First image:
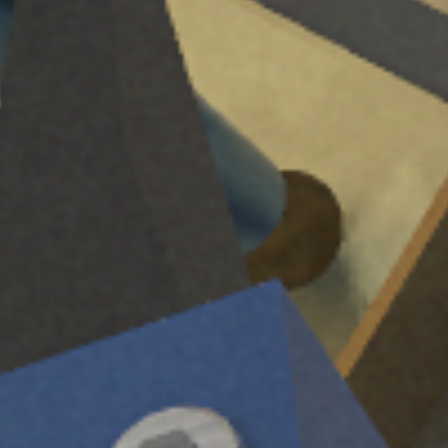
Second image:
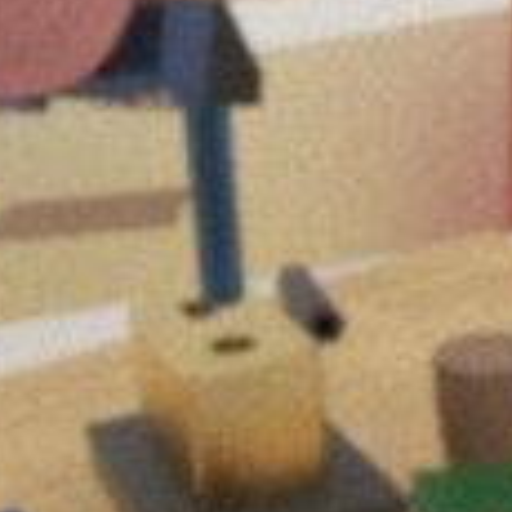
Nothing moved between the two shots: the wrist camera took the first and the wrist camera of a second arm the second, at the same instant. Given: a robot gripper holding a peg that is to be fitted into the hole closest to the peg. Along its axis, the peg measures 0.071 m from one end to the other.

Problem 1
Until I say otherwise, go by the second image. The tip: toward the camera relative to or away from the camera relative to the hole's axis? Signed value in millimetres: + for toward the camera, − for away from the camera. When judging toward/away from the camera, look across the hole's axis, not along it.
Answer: -1.1
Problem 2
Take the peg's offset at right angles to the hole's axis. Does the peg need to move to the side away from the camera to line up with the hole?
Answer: No
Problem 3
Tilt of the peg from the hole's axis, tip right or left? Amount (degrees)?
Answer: left, 1°
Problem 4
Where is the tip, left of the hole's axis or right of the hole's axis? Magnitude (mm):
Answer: left, 0.9 mm
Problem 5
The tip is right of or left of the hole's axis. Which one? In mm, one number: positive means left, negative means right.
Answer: 0.9
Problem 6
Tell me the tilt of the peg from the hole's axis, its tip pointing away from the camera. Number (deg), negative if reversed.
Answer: -8
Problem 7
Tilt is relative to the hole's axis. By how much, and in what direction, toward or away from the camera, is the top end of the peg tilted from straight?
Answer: 8° away from the camera
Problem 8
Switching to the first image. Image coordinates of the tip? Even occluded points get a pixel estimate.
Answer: [236, 207]
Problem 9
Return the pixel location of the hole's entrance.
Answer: [283, 230]
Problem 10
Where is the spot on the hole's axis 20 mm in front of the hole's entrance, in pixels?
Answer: [208, 178]
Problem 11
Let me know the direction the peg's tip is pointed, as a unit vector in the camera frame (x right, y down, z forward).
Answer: [0.48, 0.46, 0.75]
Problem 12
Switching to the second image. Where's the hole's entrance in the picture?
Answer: [232, 345]
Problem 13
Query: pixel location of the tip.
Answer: [223, 304]
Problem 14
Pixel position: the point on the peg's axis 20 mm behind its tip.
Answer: [214, 206]
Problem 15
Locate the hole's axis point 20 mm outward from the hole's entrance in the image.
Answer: [222, 252]
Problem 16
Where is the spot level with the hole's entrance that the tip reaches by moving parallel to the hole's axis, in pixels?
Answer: [227, 343]
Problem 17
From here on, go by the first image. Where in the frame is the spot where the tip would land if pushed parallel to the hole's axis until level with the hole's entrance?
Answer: [267, 228]
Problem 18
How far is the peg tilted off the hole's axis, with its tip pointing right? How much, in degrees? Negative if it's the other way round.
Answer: 4
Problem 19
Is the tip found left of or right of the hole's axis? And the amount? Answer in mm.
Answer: left, 1.5 mm
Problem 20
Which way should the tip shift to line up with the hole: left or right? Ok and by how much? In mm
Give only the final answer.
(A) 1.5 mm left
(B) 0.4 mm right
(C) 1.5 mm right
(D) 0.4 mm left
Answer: C
